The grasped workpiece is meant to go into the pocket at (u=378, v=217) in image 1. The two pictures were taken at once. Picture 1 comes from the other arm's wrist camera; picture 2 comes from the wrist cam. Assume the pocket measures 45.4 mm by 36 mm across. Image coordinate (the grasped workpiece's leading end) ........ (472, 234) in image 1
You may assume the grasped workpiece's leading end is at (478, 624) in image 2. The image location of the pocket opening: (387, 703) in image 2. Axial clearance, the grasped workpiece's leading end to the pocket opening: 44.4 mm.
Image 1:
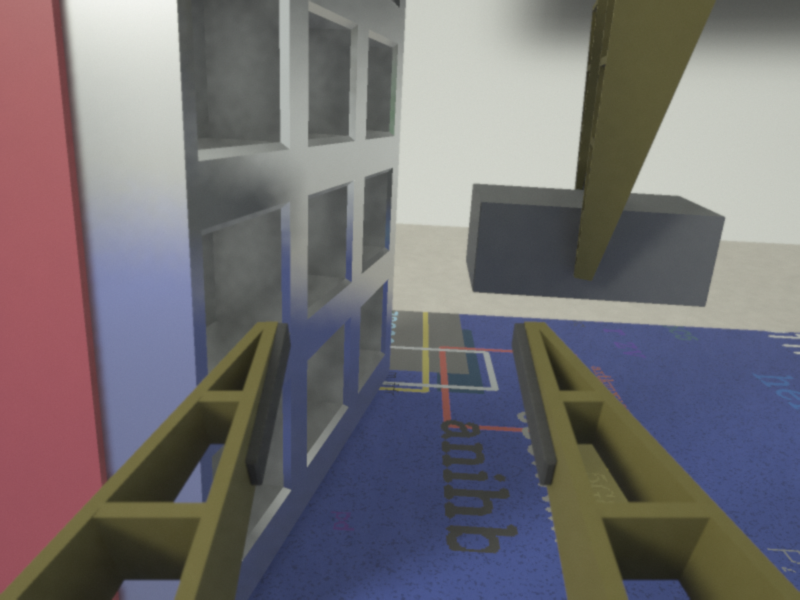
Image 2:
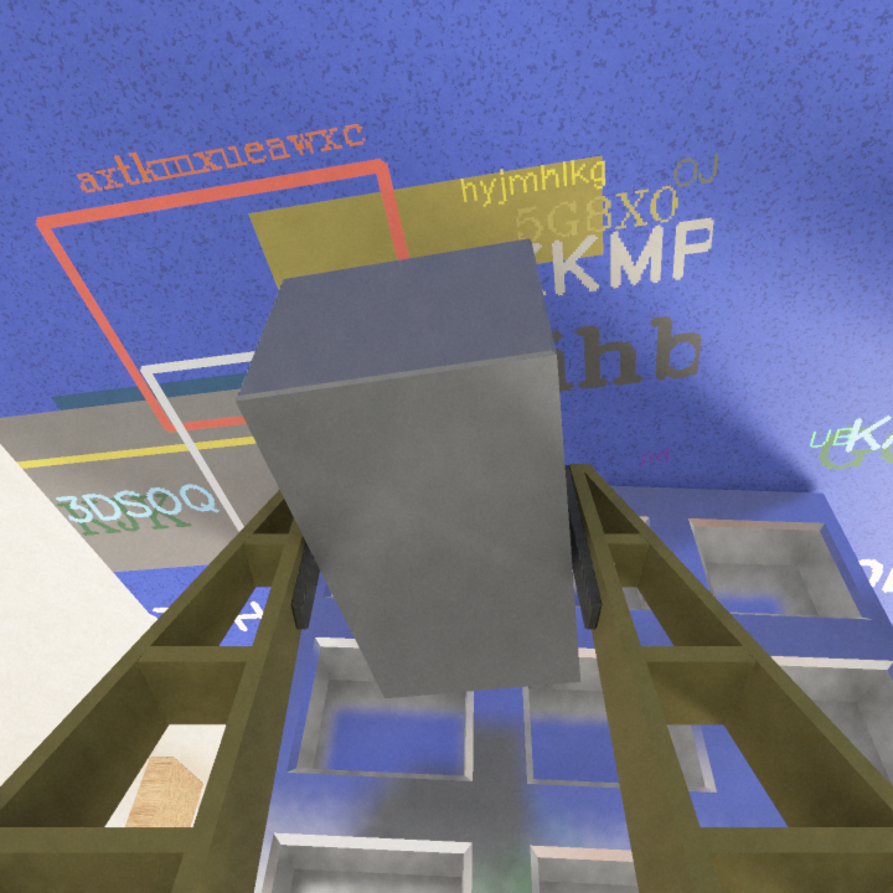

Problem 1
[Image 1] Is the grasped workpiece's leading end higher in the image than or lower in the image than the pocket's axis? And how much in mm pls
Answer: Lower, 4 mm

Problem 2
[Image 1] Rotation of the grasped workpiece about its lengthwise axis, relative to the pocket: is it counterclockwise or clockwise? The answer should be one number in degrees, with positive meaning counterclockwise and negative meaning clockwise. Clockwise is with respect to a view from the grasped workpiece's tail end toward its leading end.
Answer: 2.4

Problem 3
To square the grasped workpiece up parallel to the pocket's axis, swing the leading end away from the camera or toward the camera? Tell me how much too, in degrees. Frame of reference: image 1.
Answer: Away, 10.4 degrees

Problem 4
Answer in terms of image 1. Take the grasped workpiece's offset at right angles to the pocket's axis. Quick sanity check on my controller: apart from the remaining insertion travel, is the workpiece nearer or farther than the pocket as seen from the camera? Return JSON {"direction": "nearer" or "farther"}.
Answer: {"direction": "nearer"}

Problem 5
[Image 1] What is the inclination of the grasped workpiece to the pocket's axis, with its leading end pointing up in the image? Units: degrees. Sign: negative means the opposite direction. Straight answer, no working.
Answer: -1.3
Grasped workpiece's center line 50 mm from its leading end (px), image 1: (600, 242)
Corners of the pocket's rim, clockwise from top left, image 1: (365, 181), (391, 172), (388, 247), (363, 268)
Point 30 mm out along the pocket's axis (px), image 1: (445, 223)
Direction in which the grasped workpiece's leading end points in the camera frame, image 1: [-1.00, -0.06, 0.02]
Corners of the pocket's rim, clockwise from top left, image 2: (320, 643), (467, 649), (465, 773), (295, 765)
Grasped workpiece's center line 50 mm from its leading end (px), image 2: (440, 477)
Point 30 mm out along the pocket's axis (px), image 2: (380, 649)
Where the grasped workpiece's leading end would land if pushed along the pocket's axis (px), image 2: (471, 708)
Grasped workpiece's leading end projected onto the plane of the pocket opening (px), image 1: (363, 225)
